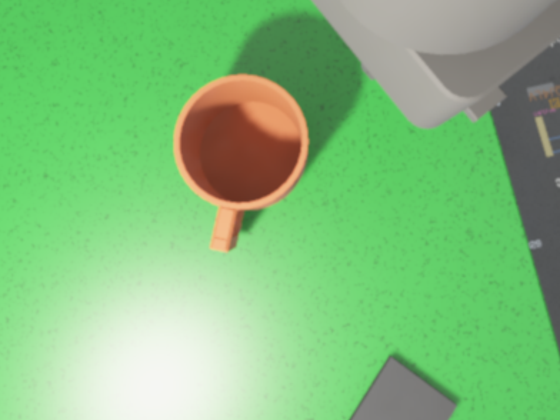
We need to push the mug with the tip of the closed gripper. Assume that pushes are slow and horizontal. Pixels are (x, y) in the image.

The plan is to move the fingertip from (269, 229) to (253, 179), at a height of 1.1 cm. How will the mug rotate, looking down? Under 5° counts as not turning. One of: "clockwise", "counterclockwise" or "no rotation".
no rotation
